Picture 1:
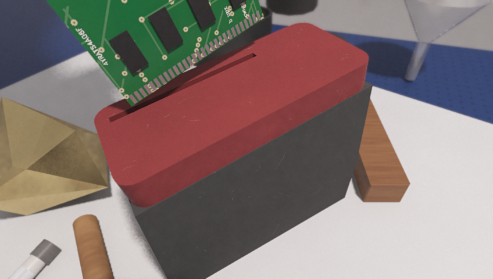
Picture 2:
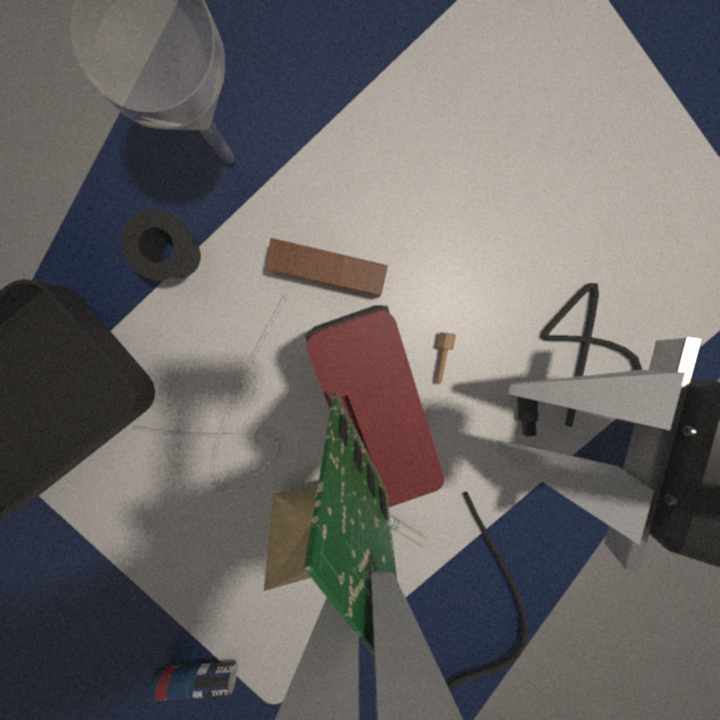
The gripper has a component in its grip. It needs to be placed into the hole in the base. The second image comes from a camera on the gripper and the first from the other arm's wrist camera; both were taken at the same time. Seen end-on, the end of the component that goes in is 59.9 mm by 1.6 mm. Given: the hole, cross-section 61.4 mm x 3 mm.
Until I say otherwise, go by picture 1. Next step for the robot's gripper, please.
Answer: Swing the component's back end 10° to the right and 4° nearer to the camera, pivoting on its leading end. Turn it 4° clockwise, as seen from its back end. Move the component 7.8 mm to the left and 1.6 mm nearer to the camera. Then slide it straight in.
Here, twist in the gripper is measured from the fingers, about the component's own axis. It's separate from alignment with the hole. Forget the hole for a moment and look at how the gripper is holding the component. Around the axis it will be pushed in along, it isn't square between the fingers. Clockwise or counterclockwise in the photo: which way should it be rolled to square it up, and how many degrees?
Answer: clockwise, 22 degrees
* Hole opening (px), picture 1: (187, 85)
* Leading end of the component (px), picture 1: (200, 59)
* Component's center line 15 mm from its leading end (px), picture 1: (181, 22)
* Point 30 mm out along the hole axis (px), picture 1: (159, 7)
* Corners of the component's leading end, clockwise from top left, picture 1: (133, 103), (259, 18), (262, 19), (134, 105)
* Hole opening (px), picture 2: (365, 450)
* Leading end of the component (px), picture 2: (362, 444)
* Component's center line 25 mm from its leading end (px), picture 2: (363, 489)
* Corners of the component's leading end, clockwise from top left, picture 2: (334, 395), (337, 393), (385, 487), (382, 488)
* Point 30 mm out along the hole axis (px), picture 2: (371, 491)
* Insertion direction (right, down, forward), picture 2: [-0.07, -0.21, 0.98]
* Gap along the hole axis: 7.9 mm
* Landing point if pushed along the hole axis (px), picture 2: (360, 436)
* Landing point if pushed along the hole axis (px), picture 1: (205, 77)
